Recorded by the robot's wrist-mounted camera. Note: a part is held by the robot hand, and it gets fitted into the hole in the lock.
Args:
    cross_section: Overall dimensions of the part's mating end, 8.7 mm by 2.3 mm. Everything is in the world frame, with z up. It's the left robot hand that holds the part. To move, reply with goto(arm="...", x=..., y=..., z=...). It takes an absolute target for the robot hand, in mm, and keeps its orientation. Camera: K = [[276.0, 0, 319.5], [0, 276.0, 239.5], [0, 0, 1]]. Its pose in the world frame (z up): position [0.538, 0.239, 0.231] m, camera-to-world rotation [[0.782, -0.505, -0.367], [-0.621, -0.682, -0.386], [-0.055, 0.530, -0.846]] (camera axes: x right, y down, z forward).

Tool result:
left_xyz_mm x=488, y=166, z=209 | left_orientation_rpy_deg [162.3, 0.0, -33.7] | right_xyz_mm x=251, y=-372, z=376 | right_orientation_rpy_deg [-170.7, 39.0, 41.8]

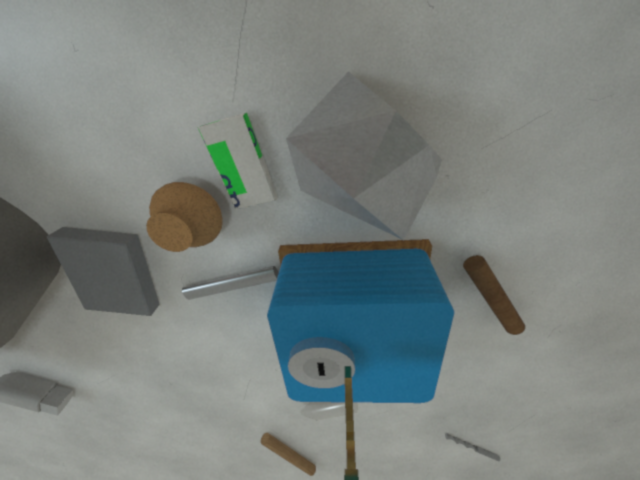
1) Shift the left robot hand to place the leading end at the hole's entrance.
goto(arm="left", x=472, y=161, z=201)
